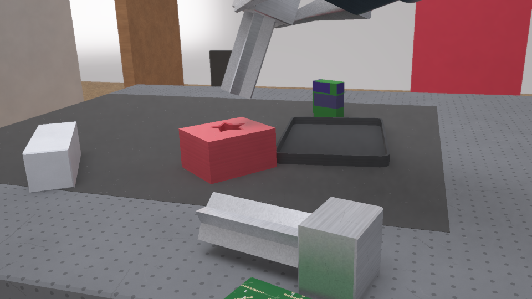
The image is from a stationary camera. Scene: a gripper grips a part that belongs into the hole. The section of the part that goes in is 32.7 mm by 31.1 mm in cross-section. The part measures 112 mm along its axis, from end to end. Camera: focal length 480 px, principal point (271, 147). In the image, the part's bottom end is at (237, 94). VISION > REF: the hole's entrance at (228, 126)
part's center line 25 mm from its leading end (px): (244, 69)
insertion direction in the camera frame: [0.02, 0.95, 0.30]
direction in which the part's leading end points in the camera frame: [-0.31, 0.94, 0.15]
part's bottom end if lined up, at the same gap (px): (226, 94)
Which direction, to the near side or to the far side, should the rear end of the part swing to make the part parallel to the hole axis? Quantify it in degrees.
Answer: 6° to the near side
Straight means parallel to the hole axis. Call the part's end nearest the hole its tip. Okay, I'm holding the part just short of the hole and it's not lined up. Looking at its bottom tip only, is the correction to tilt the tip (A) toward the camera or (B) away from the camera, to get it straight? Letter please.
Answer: B
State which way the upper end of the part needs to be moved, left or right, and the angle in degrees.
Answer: Left, 20 degrees
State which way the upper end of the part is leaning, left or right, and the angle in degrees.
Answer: Right, 20 degrees
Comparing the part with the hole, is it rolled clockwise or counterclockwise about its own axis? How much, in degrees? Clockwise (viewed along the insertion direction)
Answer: 3° clockwise
